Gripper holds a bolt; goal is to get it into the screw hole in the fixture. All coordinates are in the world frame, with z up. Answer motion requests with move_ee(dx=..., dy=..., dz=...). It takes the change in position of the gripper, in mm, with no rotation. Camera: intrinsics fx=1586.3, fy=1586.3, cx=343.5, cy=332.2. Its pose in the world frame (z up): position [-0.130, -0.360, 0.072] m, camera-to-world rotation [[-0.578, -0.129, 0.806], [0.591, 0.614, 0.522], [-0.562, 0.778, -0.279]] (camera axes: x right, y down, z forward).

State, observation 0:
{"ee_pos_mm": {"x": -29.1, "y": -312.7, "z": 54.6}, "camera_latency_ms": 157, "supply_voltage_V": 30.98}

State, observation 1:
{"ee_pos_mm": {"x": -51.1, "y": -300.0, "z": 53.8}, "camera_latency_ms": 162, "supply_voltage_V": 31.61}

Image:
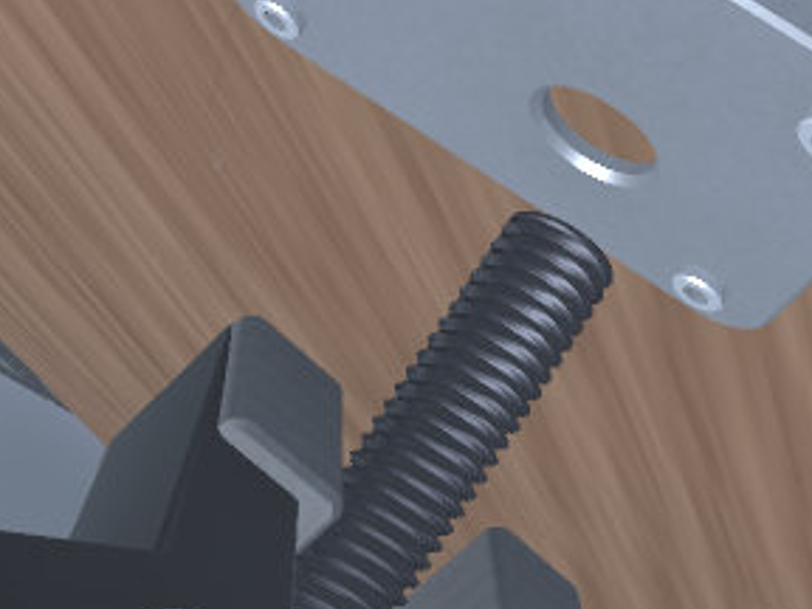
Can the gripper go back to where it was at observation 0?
move_ee(dx=22.0, dy=-12.7, dz=0.8)
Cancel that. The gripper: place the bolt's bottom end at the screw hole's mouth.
move_ee(dx=3.2, dy=-0.6, dz=-8.7)
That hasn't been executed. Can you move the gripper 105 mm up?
move_ee(dx=0.0, dy=0.0, dz=105.0)
